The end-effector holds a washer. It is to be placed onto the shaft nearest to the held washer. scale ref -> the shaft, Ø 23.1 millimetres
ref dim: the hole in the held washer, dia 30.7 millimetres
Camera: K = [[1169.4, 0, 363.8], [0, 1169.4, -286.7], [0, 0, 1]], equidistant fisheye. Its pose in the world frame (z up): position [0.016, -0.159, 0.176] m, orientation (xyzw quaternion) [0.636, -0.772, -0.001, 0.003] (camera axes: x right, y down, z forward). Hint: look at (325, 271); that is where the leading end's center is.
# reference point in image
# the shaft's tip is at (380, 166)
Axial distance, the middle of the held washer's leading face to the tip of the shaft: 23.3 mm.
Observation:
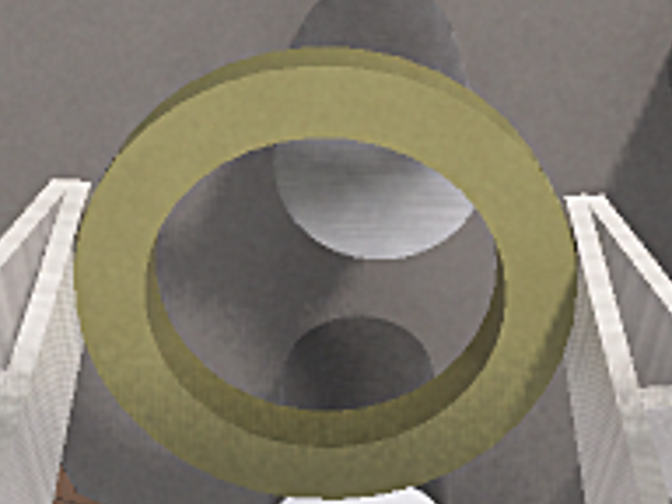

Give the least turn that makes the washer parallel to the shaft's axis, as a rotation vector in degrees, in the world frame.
[-1, -2, 0]
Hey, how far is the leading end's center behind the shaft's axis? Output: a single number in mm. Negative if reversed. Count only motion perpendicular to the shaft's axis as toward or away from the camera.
1.0
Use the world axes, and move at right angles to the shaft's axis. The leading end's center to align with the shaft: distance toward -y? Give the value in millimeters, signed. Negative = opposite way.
5.4
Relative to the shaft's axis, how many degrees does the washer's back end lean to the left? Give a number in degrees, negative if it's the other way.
-1
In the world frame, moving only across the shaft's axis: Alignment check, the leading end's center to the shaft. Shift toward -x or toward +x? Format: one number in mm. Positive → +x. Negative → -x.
-0.1
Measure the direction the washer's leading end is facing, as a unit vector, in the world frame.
[-0.03, 0.02, -1.00]
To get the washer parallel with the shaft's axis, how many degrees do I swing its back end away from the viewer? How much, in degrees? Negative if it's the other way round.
2
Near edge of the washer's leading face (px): (326, 46)
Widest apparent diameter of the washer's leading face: 474 px
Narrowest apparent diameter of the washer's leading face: 413 px
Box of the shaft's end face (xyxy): [274, 67, 487, 258]
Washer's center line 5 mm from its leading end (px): (325, 295)
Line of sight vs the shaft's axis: 23°
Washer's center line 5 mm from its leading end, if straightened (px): (324, 297)
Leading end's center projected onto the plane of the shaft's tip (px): (331, 174)
